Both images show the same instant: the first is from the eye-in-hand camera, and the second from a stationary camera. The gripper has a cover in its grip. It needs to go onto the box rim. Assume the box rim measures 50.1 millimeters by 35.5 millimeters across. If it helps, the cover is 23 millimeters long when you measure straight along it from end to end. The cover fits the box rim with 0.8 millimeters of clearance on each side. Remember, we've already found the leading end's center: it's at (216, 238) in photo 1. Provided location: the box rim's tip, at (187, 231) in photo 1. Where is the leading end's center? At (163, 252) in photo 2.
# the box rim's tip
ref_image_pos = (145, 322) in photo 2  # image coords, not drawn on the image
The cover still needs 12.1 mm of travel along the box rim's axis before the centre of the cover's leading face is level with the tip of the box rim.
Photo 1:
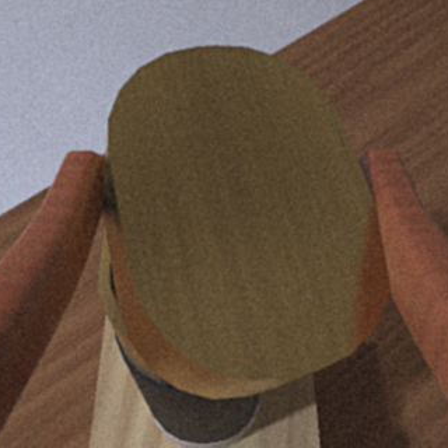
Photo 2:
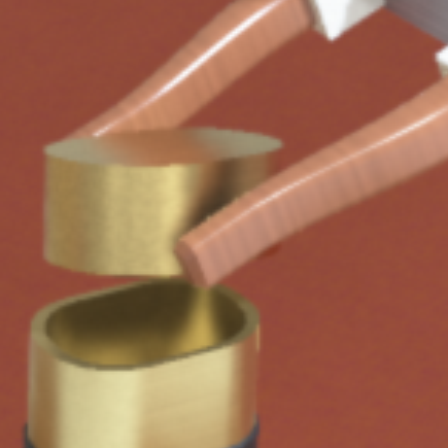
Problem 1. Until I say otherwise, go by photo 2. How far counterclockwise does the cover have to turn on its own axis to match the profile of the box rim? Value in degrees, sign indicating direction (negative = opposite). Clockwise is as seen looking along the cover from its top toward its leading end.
-16
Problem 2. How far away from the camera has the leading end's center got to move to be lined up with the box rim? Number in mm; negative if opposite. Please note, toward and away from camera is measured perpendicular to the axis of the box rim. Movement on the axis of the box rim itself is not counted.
-10
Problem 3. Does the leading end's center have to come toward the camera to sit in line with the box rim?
Yes
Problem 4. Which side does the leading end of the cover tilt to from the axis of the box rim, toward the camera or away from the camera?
Toward
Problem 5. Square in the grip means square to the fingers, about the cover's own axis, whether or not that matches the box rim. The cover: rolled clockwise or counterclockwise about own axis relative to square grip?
Counterclockwise
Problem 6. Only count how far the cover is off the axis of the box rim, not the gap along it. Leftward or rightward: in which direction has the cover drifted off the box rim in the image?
Rightward
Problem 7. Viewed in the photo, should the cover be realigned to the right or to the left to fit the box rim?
Left
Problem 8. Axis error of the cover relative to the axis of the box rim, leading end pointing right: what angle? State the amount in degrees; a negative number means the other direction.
1
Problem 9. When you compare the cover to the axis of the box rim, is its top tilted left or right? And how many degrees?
Left, 1°
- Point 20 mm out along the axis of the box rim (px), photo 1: (180, 180)
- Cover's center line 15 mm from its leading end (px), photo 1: (235, 207)
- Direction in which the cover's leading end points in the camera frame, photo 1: [-0.20, 0.50, 0.84]
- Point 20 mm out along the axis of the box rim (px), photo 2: (149, 238)
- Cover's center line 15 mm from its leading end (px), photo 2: (164, 183)
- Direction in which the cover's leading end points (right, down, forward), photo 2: [-0.02, 0.99, 0.11]
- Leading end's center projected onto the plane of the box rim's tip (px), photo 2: (161, 302)
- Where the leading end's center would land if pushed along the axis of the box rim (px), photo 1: (217, 264)
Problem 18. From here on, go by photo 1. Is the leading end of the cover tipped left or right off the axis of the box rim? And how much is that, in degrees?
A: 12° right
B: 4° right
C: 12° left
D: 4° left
C
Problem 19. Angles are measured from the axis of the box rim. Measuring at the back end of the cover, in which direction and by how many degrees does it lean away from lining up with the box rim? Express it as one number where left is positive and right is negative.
-12°
